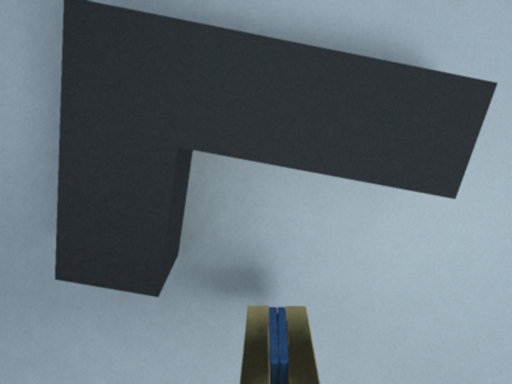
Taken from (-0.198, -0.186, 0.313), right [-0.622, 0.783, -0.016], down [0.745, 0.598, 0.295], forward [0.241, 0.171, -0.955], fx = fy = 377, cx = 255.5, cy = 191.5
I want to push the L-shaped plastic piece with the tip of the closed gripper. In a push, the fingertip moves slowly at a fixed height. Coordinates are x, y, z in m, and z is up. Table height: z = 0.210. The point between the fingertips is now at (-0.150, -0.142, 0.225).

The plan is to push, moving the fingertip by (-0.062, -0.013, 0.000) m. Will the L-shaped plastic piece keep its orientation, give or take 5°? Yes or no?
No
